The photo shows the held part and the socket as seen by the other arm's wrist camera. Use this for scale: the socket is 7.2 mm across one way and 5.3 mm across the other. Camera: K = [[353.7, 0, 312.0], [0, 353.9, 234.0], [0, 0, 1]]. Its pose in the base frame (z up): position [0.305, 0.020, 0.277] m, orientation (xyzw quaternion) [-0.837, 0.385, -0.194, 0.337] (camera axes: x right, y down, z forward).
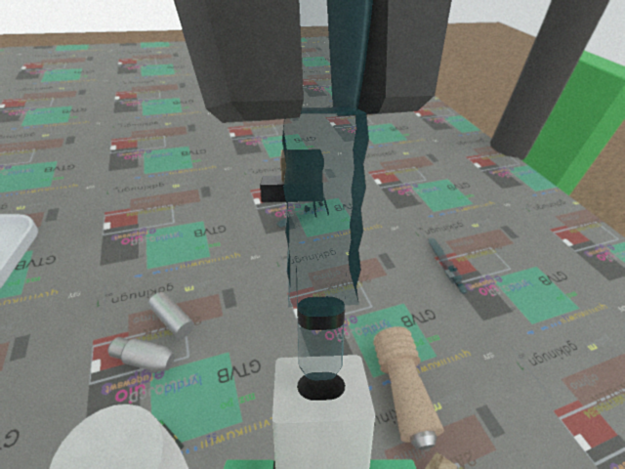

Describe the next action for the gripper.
It's lined up and straight, so guide it straight in.
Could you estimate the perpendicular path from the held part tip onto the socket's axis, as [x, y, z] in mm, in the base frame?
[-0.1, -0.2, 0.1]
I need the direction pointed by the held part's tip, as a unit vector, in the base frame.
[-0.22, -0.26, -0.94]
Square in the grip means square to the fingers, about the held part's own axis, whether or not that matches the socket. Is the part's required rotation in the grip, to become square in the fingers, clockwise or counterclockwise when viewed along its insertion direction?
Counterclockwise
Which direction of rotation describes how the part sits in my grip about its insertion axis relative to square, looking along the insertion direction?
Clockwise
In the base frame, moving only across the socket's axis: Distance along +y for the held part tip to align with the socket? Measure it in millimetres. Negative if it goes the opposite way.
0
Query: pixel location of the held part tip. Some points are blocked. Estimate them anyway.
x=320, y=371
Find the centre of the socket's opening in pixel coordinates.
x=321, y=385
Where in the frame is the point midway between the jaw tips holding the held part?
x=321, y=117
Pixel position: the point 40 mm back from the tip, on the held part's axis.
x=323, y=69
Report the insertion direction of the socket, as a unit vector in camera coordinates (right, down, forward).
[0.00, 0.91, 0.41]
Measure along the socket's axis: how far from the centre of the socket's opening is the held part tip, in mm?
3 mm
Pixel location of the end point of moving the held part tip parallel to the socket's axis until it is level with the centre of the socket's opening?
x=320, y=384
